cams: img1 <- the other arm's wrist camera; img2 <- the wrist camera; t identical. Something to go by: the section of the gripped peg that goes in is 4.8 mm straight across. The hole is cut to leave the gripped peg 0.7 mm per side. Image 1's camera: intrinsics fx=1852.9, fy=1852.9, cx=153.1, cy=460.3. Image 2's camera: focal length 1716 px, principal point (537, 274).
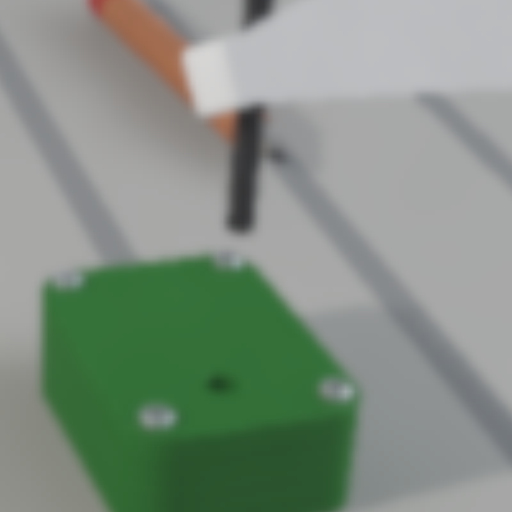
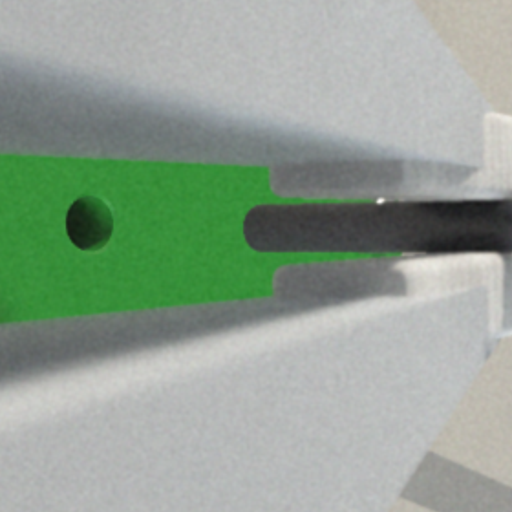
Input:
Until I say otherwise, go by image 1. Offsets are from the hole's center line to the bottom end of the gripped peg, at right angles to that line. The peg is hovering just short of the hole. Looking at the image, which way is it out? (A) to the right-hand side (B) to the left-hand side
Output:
A

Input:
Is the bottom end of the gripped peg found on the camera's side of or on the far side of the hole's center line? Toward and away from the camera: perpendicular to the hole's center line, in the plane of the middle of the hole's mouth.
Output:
Far side

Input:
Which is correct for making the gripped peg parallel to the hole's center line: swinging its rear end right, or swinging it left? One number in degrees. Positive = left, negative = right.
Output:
0
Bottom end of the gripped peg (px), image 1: (240, 228)
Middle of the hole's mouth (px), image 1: (223, 382)
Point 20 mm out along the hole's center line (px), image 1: (231, 278)
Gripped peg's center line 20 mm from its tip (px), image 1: (249, 112)
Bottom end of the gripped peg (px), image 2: (261, 228)
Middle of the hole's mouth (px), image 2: (91, 223)
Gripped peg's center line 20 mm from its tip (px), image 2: (403, 227)
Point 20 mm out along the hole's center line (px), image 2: (205, 219)
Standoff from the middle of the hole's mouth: 28.9 mm
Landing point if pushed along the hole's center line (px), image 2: (91, 233)
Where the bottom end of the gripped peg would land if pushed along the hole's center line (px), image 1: (228, 380)

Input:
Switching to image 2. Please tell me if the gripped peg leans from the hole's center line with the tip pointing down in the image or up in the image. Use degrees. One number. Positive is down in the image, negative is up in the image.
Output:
-1
